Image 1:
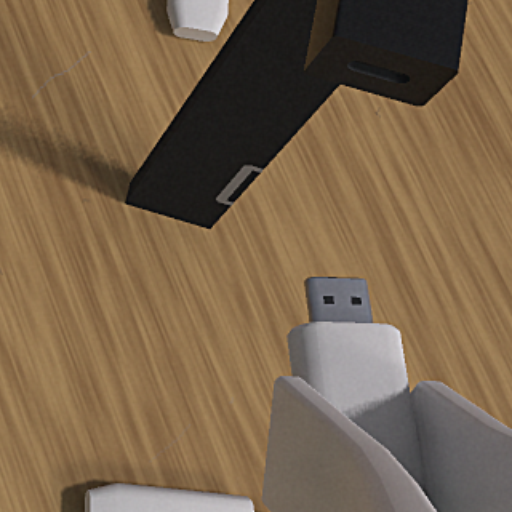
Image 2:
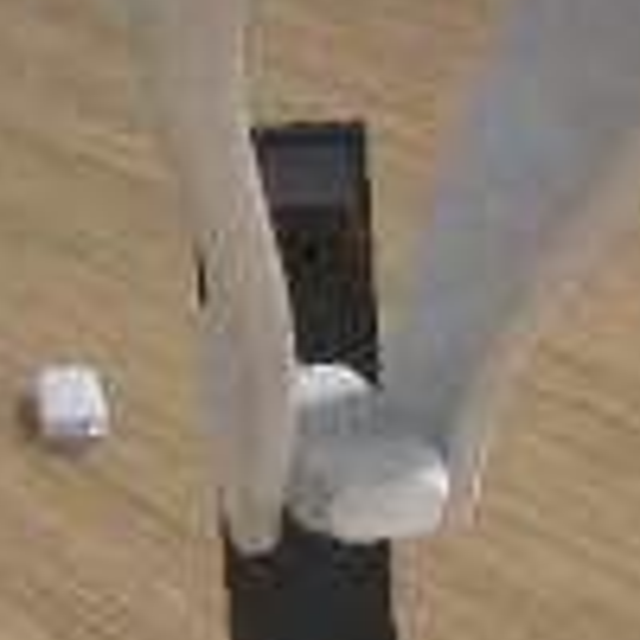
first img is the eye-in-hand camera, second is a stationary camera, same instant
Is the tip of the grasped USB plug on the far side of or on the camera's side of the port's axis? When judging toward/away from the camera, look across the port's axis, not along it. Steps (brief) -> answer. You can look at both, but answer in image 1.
Image 1: tip at (335, 279), port at (378, 72)
Image 2: tip at (271, 381), port at (276, 256)
Let g be the gap along the axis, d the offset away from image 1's camera, and s the offset to the right in image 1
s ≈ -1.1 mm
In image 1 it looks 27.8 mm out along the axis: 0.85 g + 0.53 d = 27.8
In image 2 it looks 12.5 mm out along the axis: 0.29 g + 0.85 d - 0.44 s = 12.5
Solving: g = 30.3 mm, d = 3.8 mm
Answer: far side
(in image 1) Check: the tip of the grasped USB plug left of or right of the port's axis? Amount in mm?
1.1 mm left
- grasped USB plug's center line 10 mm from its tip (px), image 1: (345, 352)
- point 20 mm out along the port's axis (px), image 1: (357, 199)
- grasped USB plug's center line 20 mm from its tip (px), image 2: (325, 441)
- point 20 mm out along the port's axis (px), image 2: (270, 312)
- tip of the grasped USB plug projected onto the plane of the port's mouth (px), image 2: (279, 291)
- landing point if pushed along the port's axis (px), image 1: (367, 85)
